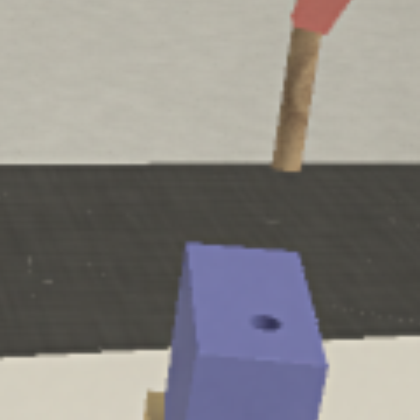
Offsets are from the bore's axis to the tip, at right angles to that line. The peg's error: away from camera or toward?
Toward the camera.
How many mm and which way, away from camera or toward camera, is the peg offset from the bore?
2.9 mm toward the camera.
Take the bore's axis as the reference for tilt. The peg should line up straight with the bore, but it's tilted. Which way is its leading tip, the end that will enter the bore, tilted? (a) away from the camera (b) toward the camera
b
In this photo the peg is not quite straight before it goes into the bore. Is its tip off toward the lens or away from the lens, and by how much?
Toward the lens, 8.5°
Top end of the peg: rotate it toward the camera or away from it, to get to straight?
Toward
